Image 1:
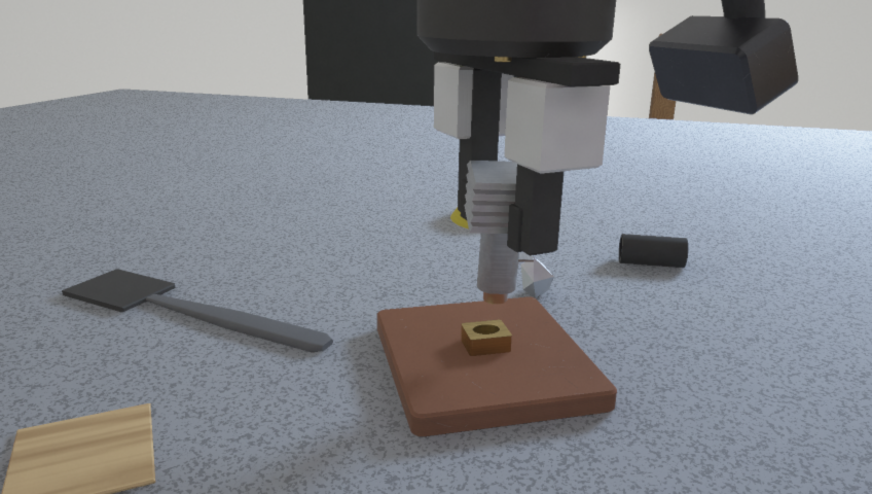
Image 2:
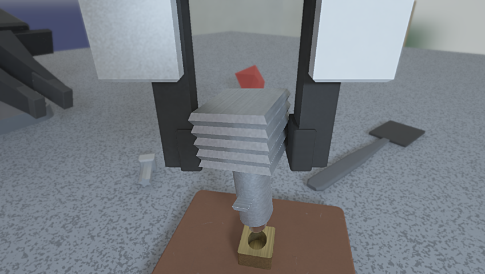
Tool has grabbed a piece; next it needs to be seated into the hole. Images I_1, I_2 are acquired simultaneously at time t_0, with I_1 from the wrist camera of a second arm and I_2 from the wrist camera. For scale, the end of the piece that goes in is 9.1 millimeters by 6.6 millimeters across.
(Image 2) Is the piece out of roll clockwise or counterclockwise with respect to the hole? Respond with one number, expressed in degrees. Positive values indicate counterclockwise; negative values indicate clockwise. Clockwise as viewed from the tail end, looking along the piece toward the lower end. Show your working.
Across its lower end, its midline runs from [250, 222] to [265, 226]
Matched to the hole, that would run from [250, 224] to [266, 224]
So it's rolled about 11° clockwise
=> -11
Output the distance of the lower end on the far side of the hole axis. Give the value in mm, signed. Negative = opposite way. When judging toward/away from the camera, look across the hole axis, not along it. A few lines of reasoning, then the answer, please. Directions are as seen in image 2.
Image 2: lower end at [258, 224], hole at [257, 239]
Image 1: lower end at [494, 299], hole at [486, 329]
Let g be the gap along the axis, d the offset away from image 2's camera, and s the offset to the right in image 2
s ≈ 0.2 mm
In image 2 it looks 5.4 mm out along the axis: 0.67 g + 0.75 d = 5.4
In image 1 it looks 11.0 mm out along the axis: 0.89 g - 0.2 d + 0.41 s = 11.0
Solving: g = 11.6 mm, d = -3.1 mm
=> -3.1
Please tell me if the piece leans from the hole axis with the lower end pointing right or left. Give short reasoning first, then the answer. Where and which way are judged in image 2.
Lower end at [258, 224]
30 mm back along its center line: [249, 156]
If it were straight, that would be at [260, 157]
The difference has a component of 10.6 px left
At about 3.03 px/mm, that's 10.6 / 3.03 = 3.5 mm
Its tail end leans asin(3.5 / 30) = 7° that way, so its lower end points right
=> right
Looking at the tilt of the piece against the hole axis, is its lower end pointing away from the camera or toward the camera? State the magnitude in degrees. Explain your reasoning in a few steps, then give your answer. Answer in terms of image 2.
If it were straight, the piece would be seen about 45° from end-on
It's seen about 46° from end-on
Its tail end leans 46 - 45 = 1° away from the camera, so its lower end points toward the camera
=> 1° toward
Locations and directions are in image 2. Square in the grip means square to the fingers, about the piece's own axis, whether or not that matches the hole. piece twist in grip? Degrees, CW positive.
+22°
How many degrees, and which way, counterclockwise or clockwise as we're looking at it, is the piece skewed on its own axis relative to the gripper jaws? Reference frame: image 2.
22 degrees clockwise
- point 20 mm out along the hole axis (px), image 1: [488, 279]
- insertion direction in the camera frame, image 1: [-0.01, 0.94, 0.34]
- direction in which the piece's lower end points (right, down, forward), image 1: [-0.04, 0.89, 0.45]
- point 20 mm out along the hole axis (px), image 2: [258, 201]
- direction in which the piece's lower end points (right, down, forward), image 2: [0.12, 0.89, 0.44]
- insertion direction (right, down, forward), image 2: [0.00, 0.89, 0.46]
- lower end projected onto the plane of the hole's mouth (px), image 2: [257, 245]
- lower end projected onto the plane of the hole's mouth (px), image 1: [493, 327]
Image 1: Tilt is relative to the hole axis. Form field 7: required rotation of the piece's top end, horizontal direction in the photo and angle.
Left, 2°
